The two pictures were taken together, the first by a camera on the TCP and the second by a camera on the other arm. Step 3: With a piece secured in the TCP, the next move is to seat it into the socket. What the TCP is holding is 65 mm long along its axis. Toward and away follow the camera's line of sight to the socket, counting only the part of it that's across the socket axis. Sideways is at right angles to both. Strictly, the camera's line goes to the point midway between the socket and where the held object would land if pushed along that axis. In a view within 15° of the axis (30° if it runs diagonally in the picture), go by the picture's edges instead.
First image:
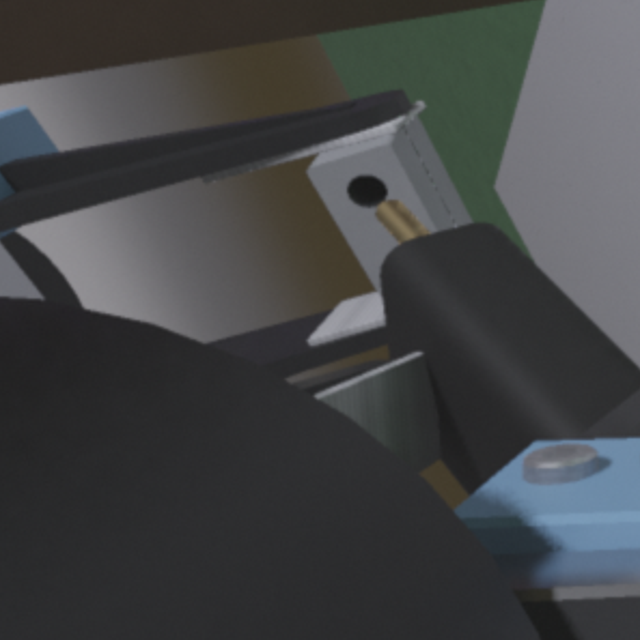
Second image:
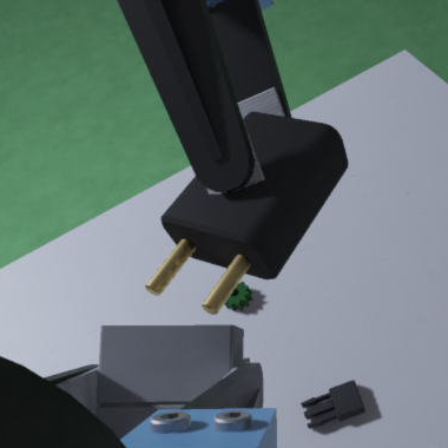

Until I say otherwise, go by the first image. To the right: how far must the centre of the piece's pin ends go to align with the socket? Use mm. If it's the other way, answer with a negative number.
0

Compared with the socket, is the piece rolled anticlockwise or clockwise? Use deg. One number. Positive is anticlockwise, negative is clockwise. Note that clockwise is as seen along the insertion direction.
-18

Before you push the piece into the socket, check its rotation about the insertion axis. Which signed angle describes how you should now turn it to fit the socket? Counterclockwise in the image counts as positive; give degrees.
+18°

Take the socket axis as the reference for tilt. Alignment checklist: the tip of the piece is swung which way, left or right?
left

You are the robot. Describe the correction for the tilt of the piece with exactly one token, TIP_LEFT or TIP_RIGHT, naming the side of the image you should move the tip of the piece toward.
TIP_RIGHT

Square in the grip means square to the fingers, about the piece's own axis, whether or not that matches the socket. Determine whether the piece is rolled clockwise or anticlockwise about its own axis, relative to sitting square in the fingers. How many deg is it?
Clockwise, 17 deg

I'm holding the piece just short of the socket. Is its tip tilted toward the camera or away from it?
Toward the camera.
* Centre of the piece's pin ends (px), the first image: (393, 257)
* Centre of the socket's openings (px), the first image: (396, 241)
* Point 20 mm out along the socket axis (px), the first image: (383, 281)
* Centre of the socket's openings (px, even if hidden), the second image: (176, 327)
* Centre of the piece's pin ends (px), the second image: (179, 301)
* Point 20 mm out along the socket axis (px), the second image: (178, 251)
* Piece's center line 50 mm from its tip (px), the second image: (275, 171)
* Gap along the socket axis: 7 mm
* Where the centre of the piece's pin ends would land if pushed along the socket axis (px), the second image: (178, 327)
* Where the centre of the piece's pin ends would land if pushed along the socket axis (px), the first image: (397, 244)
